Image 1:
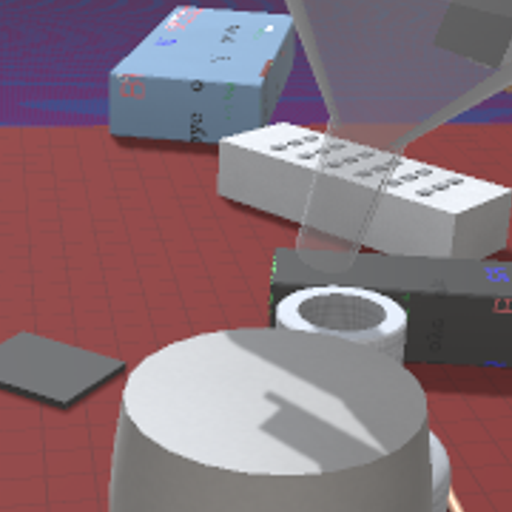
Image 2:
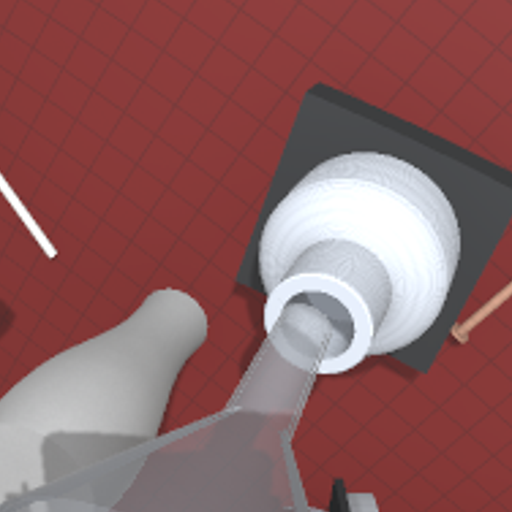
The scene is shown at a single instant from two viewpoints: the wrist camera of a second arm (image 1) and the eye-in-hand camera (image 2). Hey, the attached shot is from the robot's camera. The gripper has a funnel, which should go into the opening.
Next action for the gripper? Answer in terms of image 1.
Tilt the funnel's tail end 13° left and 16° to the far side, pivoting on its tip. Shift the funnel 0.003 m right and 0.003 m to the near side. Then slide it straight in.
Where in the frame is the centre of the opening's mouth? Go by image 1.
[342, 311]
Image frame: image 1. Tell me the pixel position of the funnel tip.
[324, 253]
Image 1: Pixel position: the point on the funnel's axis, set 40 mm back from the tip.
[402, 35]
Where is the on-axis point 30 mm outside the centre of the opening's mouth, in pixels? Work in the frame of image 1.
[355, 130]
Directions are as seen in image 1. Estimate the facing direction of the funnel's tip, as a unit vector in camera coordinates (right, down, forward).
[-0.28, 0.70, 0.65]
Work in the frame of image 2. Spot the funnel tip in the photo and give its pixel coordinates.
[306, 323]
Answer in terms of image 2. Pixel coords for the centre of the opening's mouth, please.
[317, 325]
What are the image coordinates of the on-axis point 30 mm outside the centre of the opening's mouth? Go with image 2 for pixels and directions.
[267, 406]
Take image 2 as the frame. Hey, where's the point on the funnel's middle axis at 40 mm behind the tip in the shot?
[218, 506]
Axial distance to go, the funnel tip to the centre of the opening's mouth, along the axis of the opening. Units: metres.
0.009 m
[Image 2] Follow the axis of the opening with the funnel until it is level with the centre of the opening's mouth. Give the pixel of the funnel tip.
[319, 303]
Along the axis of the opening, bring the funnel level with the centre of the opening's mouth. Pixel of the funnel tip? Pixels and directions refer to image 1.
[321, 302]
